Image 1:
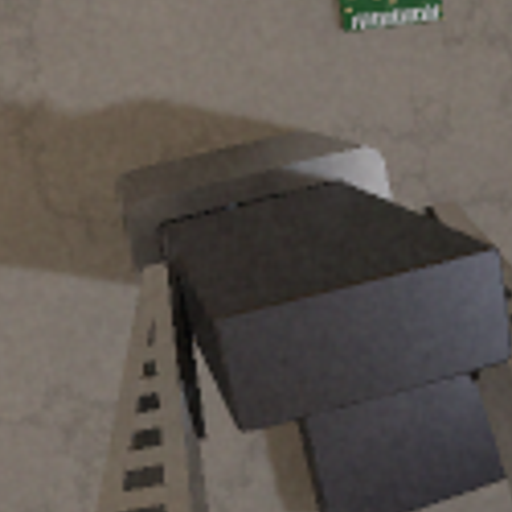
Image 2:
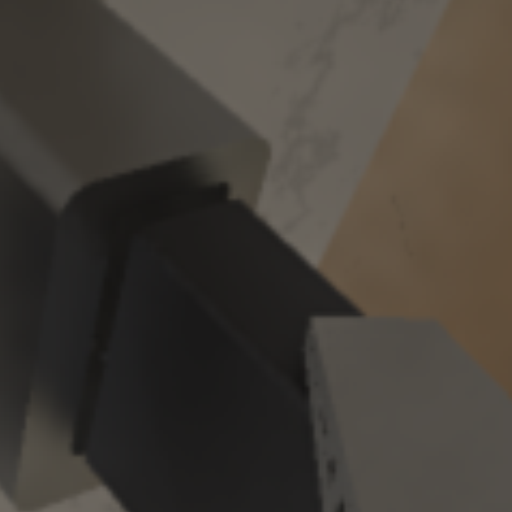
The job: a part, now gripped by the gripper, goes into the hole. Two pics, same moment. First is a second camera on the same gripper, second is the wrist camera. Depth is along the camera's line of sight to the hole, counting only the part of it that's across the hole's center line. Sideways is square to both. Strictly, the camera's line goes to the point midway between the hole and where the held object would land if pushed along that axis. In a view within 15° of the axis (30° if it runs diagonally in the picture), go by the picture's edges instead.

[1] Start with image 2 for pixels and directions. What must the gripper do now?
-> It's lined up and straight, so guide it straight in.
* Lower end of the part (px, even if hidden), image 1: (262, 242)
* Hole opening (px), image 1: (260, 241)
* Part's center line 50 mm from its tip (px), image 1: (321, 294)
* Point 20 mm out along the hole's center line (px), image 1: (279, 259)
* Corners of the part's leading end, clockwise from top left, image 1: (161, 227), (345, 182), (359, 256), (177, 301)
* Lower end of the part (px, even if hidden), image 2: (156, 337)
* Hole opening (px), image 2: (146, 328)
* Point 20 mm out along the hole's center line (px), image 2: (235, 421)
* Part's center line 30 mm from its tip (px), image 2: (295, 485)
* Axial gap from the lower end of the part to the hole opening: 2 mm
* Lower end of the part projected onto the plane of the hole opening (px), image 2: (147, 327)
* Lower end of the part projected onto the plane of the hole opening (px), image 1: (260, 240)
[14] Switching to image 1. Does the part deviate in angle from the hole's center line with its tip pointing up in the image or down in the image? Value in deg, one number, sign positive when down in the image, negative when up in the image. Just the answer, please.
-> 0
